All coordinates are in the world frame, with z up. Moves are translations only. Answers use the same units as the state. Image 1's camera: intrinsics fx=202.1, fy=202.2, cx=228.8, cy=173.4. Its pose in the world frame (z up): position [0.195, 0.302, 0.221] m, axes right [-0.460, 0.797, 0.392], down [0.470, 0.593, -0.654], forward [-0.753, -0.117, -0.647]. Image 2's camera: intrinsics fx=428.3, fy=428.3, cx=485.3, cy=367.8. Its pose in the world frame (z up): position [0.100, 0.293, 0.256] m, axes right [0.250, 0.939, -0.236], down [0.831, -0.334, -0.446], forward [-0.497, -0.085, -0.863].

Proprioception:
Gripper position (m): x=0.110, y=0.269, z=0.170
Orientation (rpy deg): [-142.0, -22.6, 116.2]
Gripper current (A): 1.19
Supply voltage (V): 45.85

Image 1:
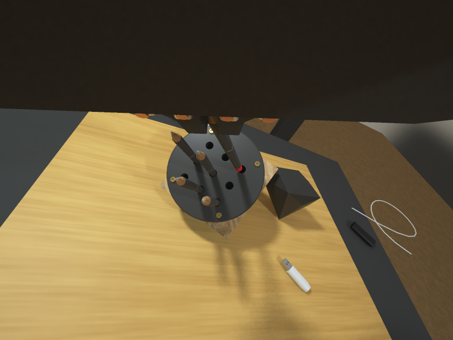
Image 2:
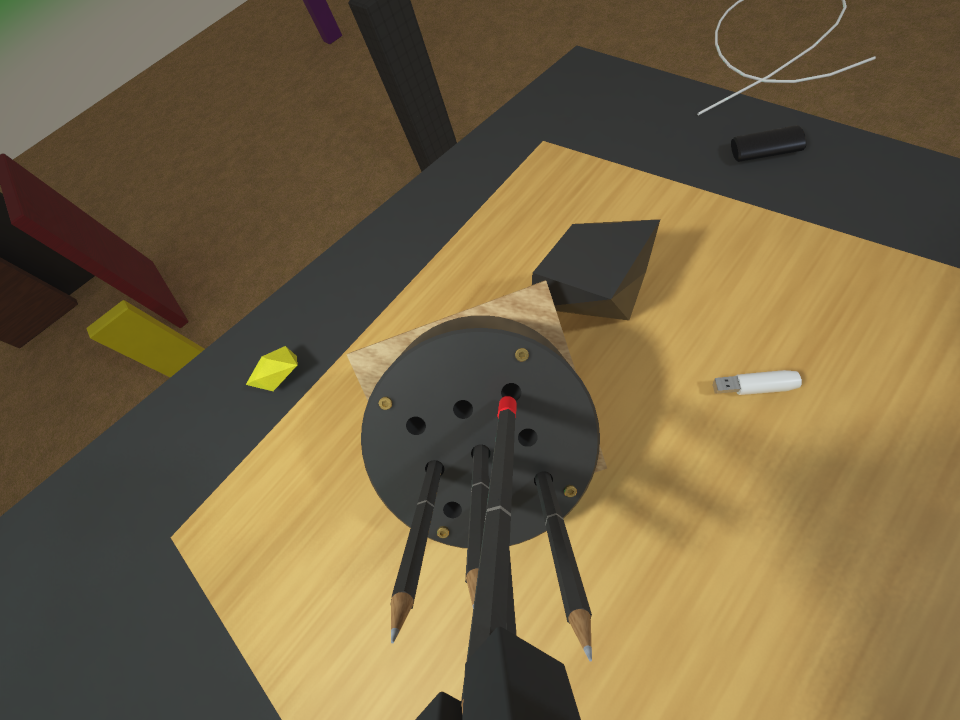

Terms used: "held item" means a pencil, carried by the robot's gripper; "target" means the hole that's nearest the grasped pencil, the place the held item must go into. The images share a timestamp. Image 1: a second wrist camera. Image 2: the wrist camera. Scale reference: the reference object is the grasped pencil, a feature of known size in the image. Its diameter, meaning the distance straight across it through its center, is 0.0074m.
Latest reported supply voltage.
45.85 V
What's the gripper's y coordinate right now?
0.269 m
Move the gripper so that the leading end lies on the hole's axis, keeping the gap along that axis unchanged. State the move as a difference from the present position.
x=-0.002, y=0.003, z=0.001
